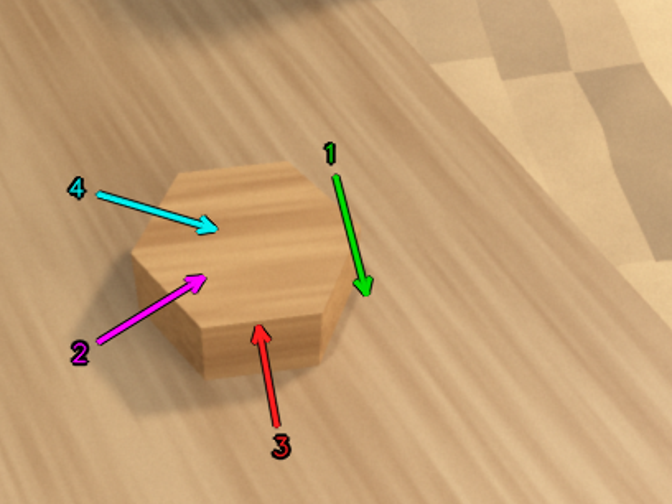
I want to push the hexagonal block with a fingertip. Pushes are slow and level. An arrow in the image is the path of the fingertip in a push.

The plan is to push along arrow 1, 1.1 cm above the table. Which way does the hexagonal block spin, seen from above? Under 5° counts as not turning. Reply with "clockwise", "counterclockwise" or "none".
clockwise
